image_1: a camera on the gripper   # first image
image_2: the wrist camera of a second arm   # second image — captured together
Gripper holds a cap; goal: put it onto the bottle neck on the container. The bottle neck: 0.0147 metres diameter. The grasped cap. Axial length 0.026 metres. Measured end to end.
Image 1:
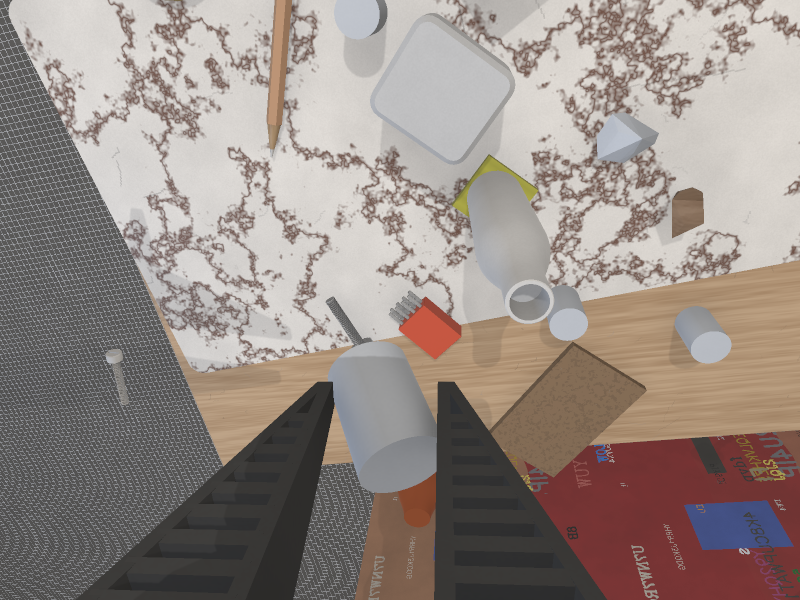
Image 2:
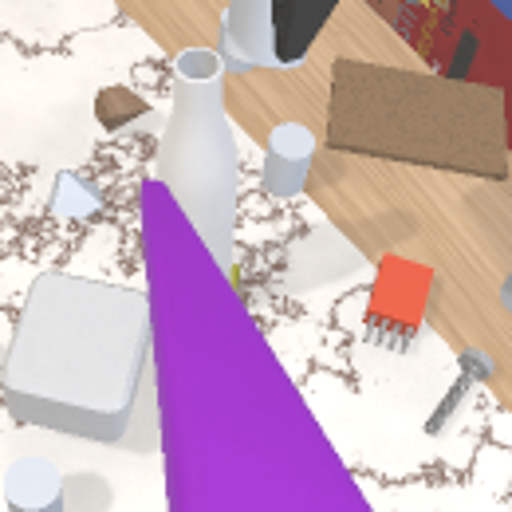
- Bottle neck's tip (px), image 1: (529, 302)
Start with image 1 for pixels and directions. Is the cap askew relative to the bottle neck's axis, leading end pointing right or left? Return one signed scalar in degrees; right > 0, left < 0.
-20
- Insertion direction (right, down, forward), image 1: [0.07, -0.41, 0.91]
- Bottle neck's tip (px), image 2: (198, 63)
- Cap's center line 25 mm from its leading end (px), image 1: (401, 459)
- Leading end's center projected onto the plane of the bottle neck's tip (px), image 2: (253, 179)
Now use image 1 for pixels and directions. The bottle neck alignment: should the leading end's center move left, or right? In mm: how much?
Right, 43.3 mm
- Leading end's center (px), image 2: (263, 54)
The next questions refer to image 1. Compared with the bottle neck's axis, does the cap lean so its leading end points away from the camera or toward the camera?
Toward
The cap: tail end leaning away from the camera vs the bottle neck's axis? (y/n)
Yes
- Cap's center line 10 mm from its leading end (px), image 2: (270, 12)
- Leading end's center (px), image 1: (367, 369)
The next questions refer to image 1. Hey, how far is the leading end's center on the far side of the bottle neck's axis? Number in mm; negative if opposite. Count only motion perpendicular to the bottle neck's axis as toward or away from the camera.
-6.7
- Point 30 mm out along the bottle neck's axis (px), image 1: (545, 351)
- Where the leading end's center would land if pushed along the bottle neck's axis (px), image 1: (384, 290)
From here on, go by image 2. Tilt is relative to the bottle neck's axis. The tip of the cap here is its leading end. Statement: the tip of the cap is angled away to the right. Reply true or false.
false
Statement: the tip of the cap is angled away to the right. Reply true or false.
false
